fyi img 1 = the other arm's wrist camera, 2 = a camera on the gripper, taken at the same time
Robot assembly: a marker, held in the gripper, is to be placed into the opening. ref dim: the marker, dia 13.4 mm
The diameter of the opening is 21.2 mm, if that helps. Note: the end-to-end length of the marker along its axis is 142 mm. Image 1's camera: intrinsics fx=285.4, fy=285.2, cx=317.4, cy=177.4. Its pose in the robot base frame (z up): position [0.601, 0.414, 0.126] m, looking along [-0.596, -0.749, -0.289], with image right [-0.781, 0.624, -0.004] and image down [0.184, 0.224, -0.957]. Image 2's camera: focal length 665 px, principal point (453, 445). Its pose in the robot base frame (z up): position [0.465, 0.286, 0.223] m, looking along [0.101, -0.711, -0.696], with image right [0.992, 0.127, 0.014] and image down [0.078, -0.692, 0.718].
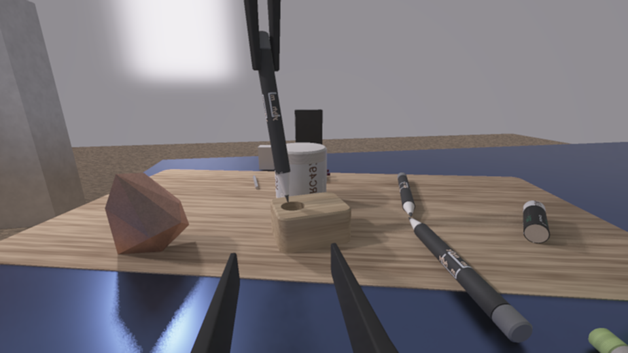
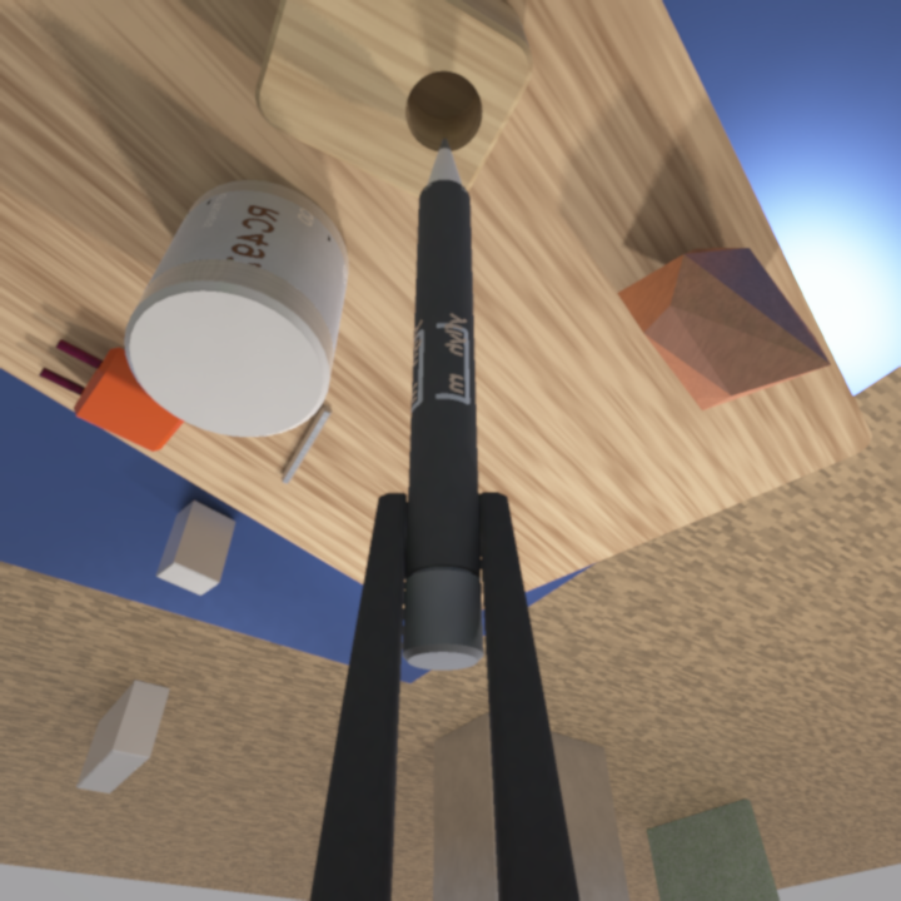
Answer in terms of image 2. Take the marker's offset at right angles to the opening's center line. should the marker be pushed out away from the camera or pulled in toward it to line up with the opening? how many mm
pulled in toward the camera, 6.4 mm
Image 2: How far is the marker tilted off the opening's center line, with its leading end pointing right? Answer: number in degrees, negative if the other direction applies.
1
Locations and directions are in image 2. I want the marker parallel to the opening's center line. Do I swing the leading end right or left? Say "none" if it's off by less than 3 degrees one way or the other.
none
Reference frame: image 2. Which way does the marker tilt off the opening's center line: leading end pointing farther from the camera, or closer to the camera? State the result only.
closer
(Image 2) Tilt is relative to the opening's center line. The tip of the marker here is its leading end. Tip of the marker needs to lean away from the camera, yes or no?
Yes
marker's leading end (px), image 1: (287, 201)
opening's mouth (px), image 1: (292, 205)
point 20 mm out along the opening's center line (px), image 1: (292, 184)
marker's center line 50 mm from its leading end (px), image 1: (278, 145)
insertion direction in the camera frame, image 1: [0.00, 0.96, 0.29]
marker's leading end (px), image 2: (444, 140)
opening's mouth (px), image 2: (444, 113)
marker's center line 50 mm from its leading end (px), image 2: (444, 266)
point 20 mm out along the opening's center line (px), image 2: (444, 142)
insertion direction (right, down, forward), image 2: [-0.01, -0.72, 0.70]
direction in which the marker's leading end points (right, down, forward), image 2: [0.00, -0.85, 0.53]
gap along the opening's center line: 2.1 mm
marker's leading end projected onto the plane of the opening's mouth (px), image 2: (444, 137)
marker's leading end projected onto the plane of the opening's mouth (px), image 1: (288, 204)
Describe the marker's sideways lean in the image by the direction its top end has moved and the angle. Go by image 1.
Left, 7°
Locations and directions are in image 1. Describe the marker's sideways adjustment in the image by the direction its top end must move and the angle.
Right, 7°
